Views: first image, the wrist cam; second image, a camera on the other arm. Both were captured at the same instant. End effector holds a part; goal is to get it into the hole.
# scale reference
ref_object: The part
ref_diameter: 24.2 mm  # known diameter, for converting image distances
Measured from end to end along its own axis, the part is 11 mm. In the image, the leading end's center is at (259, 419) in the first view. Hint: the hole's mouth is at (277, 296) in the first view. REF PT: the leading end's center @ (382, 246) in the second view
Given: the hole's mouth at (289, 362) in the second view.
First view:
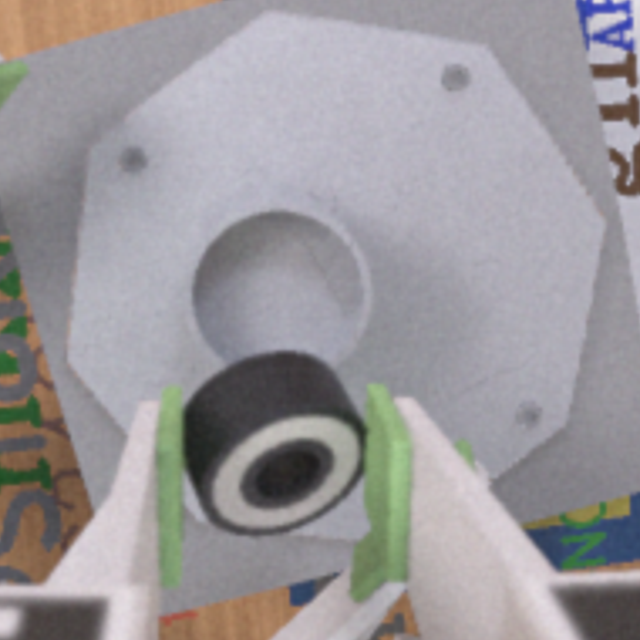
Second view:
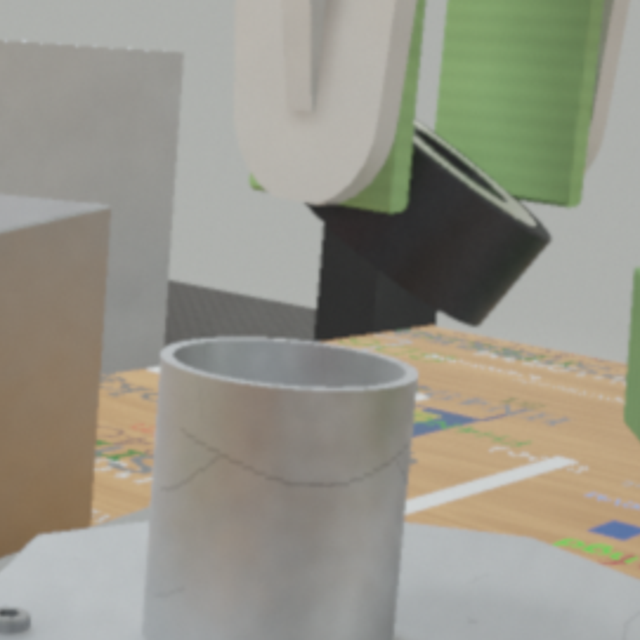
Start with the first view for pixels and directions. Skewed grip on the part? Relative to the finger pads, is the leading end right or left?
left
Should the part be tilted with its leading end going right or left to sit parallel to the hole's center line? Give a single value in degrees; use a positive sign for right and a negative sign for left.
18
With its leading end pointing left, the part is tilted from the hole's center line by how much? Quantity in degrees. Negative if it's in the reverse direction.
18
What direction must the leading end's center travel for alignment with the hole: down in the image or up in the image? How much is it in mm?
14.1 mm up
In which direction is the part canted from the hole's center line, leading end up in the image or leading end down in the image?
up
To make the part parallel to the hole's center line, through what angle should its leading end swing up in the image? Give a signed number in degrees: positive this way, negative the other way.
-27
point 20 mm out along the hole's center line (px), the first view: (285, 325)
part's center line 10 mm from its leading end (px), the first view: (285, 470)
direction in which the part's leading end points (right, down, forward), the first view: [-0.33, -0.67, 0.67]
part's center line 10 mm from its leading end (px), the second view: (447, 165)
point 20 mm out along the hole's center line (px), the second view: (304, 174)
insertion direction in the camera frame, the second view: [-0.07, 0.99, 0.15]
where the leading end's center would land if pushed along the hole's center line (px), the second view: (369, 391)
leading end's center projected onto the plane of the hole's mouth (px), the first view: (256, 391)
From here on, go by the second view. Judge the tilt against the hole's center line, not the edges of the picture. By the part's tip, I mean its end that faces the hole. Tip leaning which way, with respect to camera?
Away from the camera.
